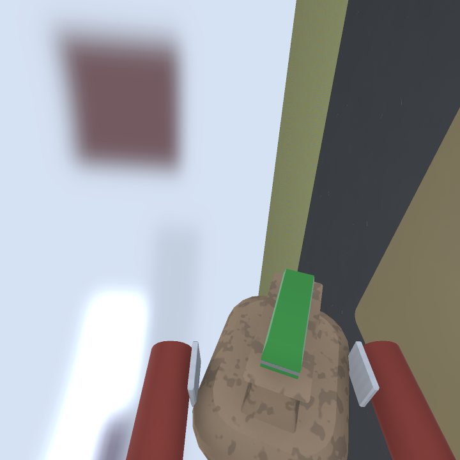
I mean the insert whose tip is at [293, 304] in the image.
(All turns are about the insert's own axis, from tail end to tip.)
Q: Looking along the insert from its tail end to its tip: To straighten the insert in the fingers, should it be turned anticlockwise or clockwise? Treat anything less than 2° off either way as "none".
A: Clockwise
